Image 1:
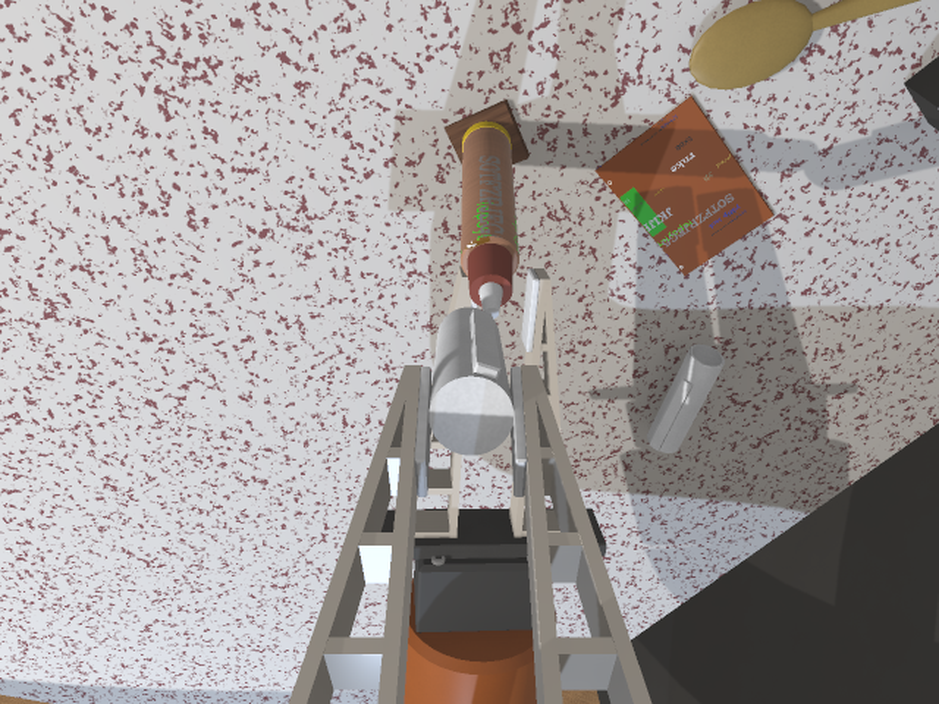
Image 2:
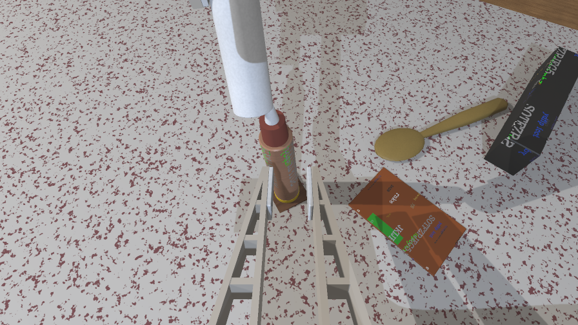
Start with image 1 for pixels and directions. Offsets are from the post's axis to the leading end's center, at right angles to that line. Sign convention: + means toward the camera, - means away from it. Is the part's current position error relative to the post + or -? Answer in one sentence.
The error is -.

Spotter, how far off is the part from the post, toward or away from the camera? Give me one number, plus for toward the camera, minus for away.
-3.8 mm

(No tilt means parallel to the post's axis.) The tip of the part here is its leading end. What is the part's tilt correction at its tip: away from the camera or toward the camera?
The tip needs 26° toward the camera.

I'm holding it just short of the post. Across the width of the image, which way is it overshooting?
To the left.
